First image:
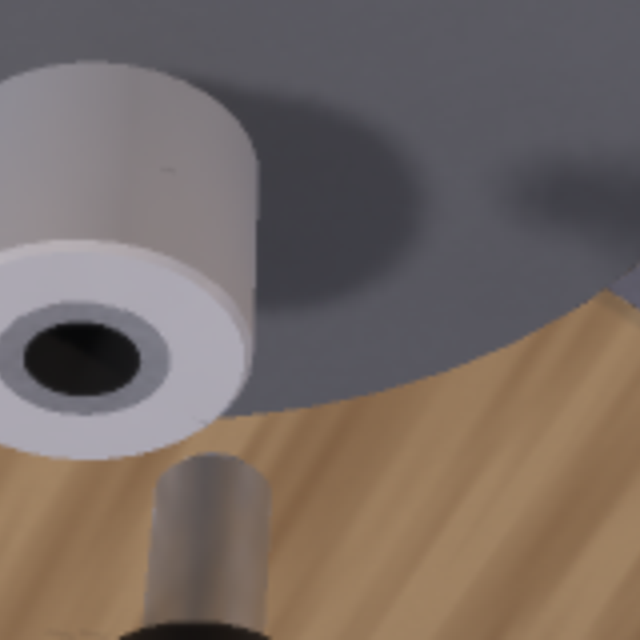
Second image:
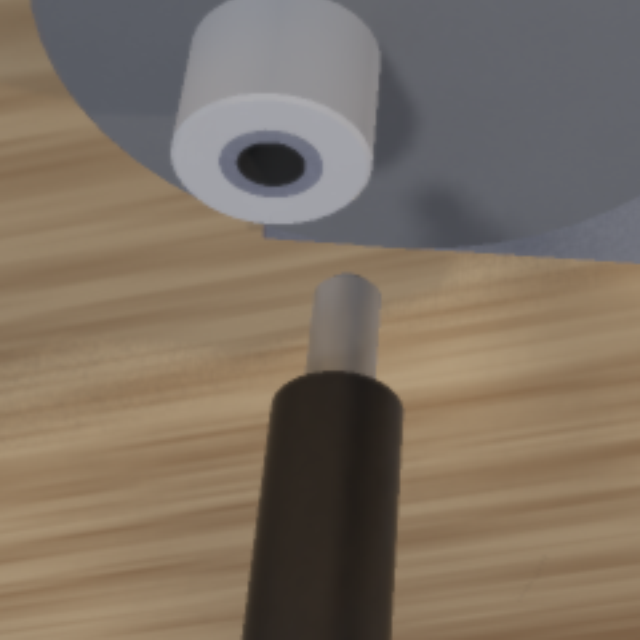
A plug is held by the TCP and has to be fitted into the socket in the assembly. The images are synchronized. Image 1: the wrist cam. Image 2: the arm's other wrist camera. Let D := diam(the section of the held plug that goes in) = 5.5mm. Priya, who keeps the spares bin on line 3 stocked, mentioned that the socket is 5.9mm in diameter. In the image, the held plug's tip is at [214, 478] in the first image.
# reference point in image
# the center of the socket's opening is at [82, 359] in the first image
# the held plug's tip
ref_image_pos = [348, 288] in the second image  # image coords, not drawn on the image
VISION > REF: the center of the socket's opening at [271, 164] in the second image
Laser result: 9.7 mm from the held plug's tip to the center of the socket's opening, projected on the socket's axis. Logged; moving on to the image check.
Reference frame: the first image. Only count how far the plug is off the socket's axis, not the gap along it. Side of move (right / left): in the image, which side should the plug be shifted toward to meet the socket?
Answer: Left

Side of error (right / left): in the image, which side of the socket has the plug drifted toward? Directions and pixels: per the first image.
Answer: Right

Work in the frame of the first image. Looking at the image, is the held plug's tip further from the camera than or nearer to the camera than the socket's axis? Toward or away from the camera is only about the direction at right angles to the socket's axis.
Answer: Nearer

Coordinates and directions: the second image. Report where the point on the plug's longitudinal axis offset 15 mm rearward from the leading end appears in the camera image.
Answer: [332, 459]

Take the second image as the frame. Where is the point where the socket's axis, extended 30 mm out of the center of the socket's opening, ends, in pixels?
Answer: [224, 508]

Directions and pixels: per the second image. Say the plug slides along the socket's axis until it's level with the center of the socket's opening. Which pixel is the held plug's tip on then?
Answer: [356, 190]

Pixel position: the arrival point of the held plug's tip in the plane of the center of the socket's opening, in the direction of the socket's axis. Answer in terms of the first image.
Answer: [221, 311]

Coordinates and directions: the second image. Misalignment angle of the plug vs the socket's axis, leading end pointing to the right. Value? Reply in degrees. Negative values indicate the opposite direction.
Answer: 0

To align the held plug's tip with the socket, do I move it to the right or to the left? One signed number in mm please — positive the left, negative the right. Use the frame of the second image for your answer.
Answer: +7.5

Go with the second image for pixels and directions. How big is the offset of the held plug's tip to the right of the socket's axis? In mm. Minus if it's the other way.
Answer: +7.5
